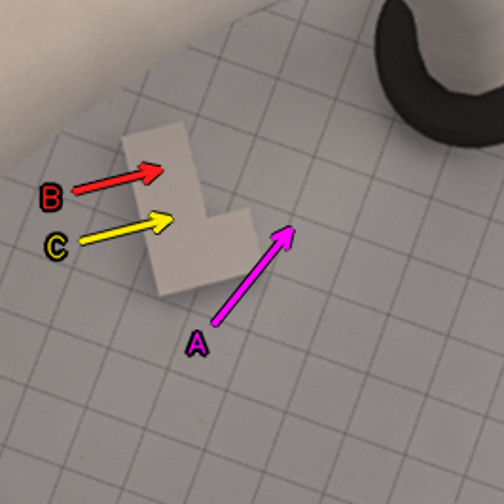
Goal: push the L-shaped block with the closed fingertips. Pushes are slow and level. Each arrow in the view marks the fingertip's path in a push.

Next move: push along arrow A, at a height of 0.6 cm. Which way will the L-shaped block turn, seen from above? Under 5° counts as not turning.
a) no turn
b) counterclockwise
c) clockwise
b
